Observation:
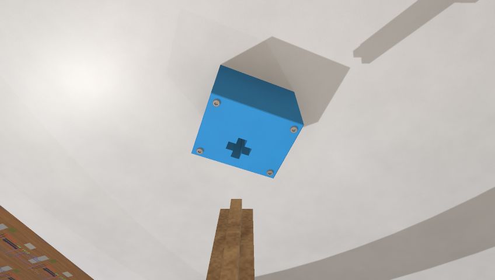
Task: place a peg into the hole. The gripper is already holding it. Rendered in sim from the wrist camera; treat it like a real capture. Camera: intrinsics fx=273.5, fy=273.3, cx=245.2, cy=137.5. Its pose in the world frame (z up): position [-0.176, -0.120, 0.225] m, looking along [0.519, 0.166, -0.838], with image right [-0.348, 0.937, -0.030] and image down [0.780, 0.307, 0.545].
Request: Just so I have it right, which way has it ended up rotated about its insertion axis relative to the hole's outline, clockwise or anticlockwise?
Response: Anticlockwise
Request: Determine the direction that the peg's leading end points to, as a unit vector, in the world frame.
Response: [0.30, 0.10, -0.95]
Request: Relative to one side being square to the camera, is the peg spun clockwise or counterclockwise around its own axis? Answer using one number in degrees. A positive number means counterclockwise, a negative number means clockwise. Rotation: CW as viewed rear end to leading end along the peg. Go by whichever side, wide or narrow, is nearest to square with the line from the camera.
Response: 5
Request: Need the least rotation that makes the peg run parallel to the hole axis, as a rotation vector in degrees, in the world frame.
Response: [-6, 17, 0]
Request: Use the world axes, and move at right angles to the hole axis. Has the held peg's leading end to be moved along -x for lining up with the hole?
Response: No
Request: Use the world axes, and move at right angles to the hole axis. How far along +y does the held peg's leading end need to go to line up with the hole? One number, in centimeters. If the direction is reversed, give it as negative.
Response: 0.0
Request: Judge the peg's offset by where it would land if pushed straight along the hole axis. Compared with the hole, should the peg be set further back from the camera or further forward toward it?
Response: Further back
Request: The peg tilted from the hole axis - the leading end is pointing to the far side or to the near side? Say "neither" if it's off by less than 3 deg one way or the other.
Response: Far side
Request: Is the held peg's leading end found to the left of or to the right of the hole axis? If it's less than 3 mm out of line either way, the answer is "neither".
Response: neither
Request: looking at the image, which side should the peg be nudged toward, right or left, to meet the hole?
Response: left
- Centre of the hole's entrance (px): (238, 148)
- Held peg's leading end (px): (236, 213)
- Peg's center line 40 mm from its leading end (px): (232, 266)
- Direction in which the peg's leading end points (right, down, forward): [0.01, -0.25, 0.97]
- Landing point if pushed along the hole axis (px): (241, 142)
